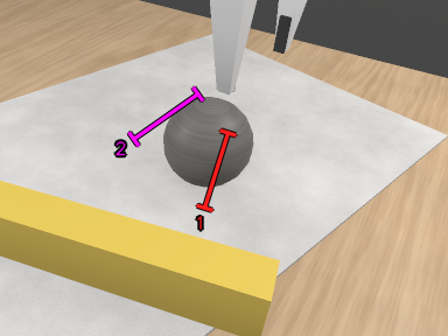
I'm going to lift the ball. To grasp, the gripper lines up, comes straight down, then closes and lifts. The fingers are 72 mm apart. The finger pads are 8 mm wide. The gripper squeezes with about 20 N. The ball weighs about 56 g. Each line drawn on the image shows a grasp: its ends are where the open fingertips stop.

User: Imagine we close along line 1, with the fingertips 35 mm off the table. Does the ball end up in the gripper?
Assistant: No.
